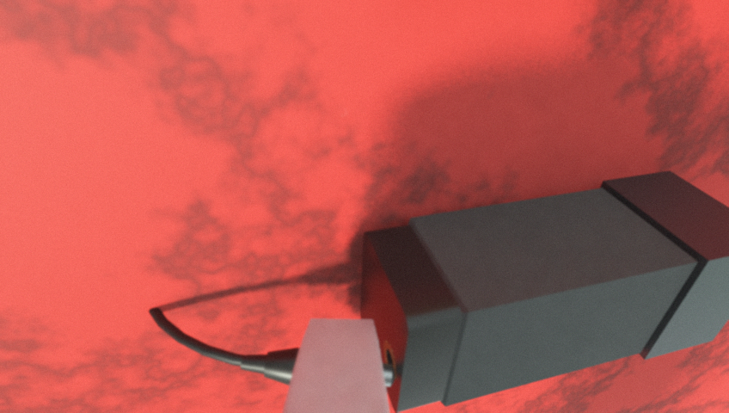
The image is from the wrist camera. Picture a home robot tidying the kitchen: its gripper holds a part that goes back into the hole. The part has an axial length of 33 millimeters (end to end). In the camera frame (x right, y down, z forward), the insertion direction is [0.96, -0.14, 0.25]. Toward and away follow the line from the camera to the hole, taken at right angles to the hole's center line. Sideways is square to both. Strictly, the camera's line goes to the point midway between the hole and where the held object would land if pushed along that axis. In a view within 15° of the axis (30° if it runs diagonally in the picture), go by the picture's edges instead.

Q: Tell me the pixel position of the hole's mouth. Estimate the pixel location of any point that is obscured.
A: [389, 359]
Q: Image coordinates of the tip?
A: [393, 375]
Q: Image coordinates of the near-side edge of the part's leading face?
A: [394, 374]
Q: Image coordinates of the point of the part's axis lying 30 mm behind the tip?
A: [276, 365]
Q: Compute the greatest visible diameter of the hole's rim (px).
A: 23 px
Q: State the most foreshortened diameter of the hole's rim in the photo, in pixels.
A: 5 px
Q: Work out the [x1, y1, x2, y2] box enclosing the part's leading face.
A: [392, 367, 394, 383]
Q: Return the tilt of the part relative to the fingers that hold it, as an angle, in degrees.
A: 91°
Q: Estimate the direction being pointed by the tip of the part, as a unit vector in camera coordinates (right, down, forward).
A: [0.99, 0.11, 0.06]
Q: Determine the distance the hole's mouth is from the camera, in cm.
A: 12.7 cm
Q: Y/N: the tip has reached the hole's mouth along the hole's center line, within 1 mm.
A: yes
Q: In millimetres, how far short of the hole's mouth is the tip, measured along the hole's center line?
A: 0.7 mm
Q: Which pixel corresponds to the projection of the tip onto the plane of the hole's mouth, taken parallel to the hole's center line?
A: [396, 374]
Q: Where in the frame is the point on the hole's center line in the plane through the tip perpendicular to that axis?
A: [387, 360]
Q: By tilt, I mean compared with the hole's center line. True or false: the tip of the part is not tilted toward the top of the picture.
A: True
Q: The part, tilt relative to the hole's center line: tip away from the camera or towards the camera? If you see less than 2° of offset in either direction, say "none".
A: towards
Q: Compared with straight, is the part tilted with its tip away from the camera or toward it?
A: It's tilted with its tip toward the camera.
